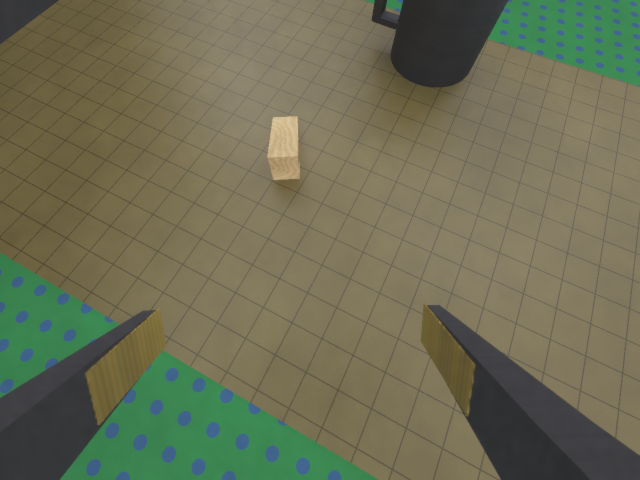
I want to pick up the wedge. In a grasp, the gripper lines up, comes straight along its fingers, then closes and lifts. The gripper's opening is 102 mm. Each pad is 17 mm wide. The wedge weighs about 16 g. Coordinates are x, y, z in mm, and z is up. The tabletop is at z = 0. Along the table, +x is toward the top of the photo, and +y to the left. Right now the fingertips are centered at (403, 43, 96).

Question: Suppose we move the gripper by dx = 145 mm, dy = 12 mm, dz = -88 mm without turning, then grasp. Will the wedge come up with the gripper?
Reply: Yes.

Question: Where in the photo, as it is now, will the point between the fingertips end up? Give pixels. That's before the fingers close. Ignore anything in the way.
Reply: (293, 159)
